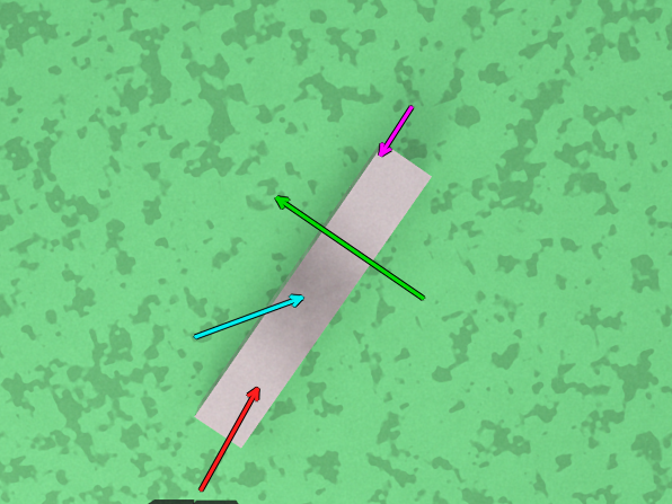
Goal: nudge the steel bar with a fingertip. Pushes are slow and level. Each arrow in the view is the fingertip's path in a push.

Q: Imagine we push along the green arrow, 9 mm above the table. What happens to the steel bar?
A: It slides, and turns counterclockwise by about 40° (seen from above).
